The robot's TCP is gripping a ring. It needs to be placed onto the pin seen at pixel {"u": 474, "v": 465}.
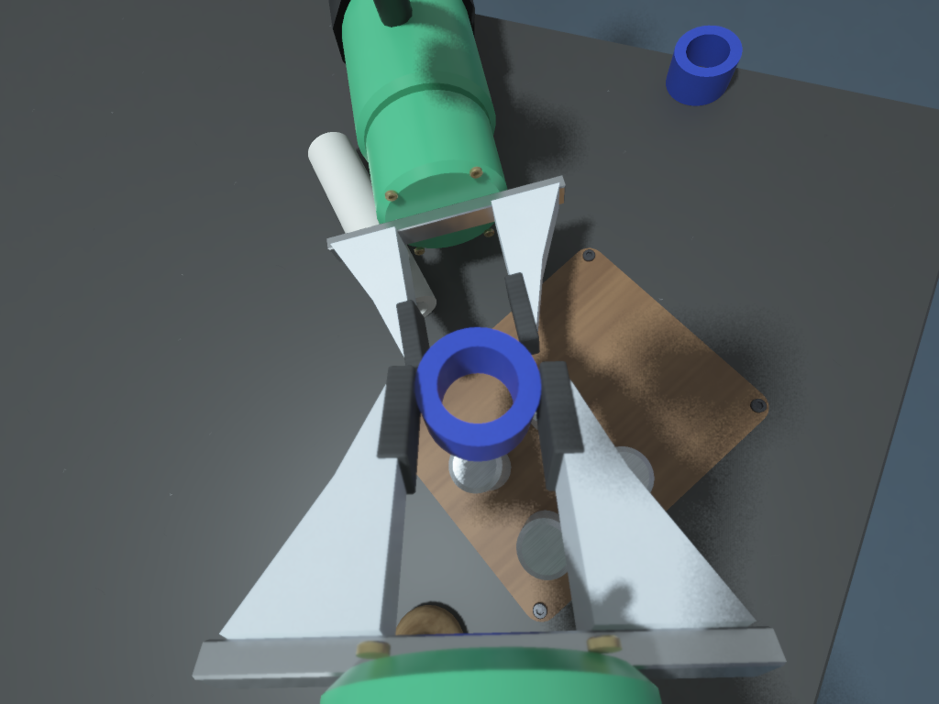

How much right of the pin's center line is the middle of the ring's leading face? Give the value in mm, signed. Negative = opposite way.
7
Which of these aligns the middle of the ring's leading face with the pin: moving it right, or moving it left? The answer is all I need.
Left
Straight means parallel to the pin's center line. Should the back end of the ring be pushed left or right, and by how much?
Left, 8°
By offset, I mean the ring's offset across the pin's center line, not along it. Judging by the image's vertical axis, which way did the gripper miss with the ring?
Up
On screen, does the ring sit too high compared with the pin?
Yes
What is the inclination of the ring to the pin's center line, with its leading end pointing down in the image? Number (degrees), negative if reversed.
9
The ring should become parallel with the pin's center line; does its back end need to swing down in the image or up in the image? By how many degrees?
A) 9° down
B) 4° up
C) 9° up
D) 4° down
A
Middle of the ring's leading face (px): (477, 406)
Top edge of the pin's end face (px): (474, 442)
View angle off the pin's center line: 9°
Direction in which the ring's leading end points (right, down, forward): [0.02, 0.41, 0.91]
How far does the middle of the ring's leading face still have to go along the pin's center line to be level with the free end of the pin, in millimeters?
Unclear when looking along the axis: about 23 to 42 mm. A look from the side would settle it.
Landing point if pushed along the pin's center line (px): (493, 421)
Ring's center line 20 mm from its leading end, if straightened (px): (466, 395)
